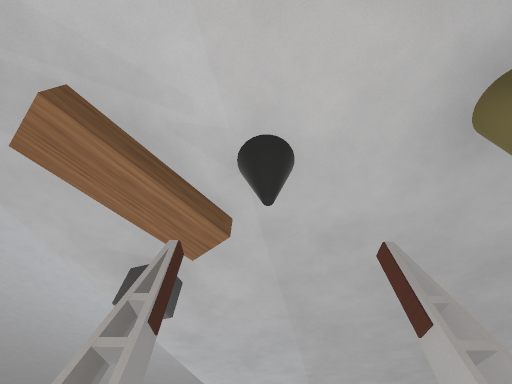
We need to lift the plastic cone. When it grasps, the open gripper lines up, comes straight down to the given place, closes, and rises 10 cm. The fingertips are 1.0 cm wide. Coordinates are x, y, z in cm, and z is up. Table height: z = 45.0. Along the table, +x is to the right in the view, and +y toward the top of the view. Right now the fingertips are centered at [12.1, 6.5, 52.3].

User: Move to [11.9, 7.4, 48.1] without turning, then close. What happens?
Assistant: It's held firmly, and lifts cleanly.

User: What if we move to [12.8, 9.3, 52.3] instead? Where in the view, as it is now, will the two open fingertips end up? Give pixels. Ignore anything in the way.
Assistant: [185, 199] and [418, 200]

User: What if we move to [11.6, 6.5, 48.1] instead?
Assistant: [193, 193] and [341, 194]

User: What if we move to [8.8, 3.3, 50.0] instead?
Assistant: [148, 253] and [292, 254]

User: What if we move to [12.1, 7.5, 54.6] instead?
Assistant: [158, 281] and [417, 283]

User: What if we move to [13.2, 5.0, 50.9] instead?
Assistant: [214, 246] and [380, 248]

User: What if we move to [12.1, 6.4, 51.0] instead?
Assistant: [189, 227] and [367, 229]

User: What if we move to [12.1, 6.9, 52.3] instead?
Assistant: [180, 241] and [381, 242]
